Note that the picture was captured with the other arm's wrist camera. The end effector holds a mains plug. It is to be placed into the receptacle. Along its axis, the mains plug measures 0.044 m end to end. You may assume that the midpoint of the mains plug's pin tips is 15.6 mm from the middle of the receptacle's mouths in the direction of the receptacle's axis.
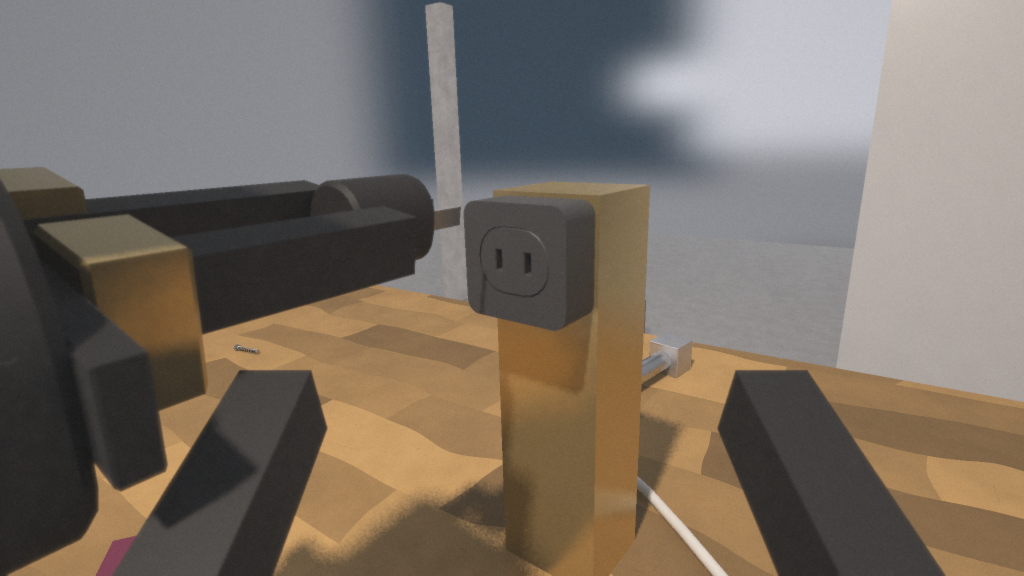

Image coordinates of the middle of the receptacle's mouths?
(512, 262)

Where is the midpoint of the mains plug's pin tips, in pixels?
(445, 211)

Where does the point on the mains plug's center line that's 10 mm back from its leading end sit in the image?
(424, 214)

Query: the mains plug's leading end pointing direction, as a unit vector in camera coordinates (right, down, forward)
[0.61, -0.23, 0.76]

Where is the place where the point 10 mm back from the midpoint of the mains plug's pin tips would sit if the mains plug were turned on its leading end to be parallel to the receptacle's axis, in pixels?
(424, 214)

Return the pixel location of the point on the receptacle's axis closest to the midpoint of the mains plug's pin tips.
(484, 271)

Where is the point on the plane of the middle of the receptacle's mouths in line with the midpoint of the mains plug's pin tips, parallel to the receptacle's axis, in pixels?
(476, 205)

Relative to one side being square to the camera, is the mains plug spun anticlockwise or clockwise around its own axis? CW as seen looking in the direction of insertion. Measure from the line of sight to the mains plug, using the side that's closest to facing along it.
Clockwise

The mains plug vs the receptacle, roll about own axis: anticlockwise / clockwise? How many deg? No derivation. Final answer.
Clockwise, 9 degrees

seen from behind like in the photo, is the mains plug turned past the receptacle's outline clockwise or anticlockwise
clockwise

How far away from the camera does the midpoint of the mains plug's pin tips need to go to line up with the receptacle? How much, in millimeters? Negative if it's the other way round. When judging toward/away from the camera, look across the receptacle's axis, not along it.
-10.5

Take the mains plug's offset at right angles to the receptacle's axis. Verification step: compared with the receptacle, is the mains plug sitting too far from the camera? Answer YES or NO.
YES
